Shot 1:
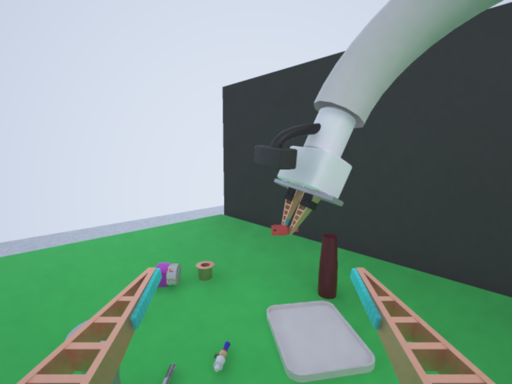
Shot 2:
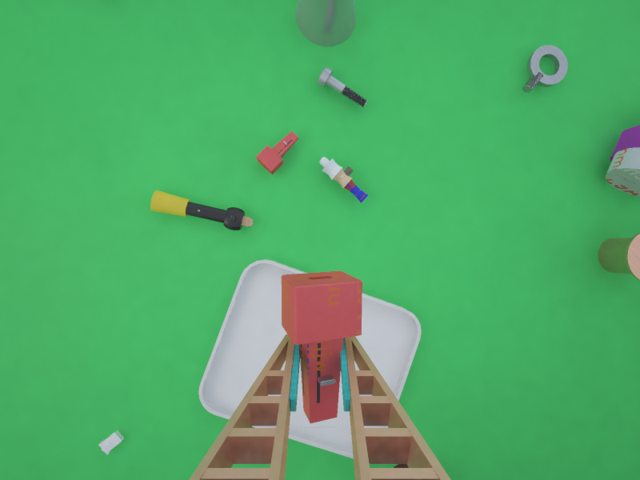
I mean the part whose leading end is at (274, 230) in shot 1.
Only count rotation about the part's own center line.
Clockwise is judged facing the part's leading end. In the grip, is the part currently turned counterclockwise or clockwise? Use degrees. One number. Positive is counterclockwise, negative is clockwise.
+20
